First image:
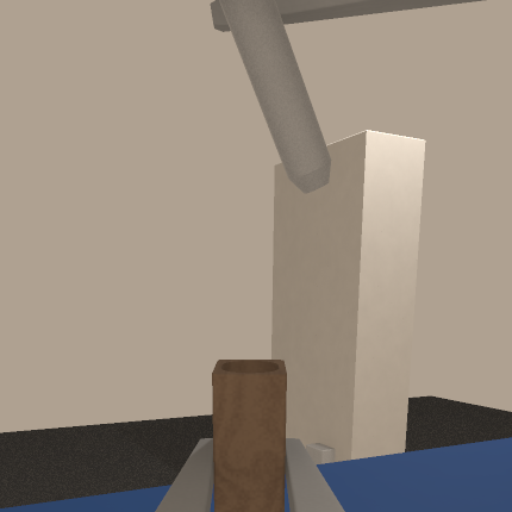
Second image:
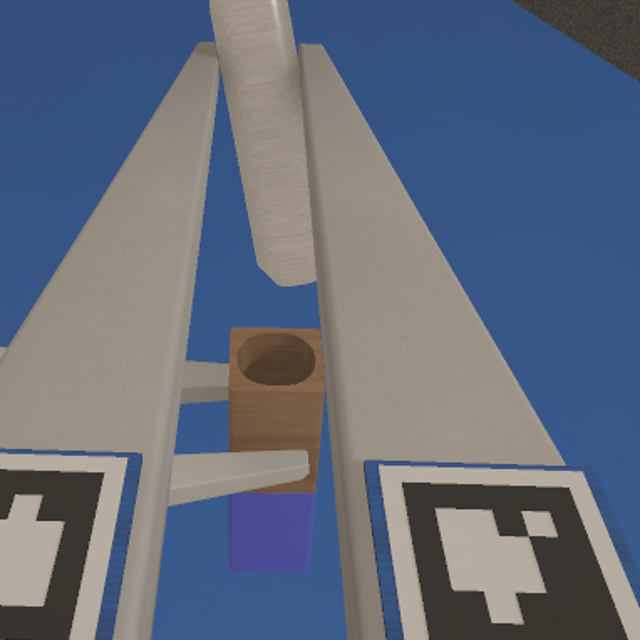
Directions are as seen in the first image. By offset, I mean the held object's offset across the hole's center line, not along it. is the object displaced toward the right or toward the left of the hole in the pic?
toward the right
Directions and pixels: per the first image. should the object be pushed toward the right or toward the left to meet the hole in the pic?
toward the left
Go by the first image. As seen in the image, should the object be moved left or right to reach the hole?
Left
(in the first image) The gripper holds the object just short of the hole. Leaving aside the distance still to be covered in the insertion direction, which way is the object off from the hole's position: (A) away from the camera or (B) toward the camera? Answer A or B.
A
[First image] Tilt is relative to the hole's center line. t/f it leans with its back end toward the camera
true
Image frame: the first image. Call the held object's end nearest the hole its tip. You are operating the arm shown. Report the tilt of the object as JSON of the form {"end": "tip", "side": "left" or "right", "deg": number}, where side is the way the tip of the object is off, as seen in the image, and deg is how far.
{"end": "tip", "side": "right", "deg": 23.6}
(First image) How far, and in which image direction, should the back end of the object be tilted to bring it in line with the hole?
23.6° to the right
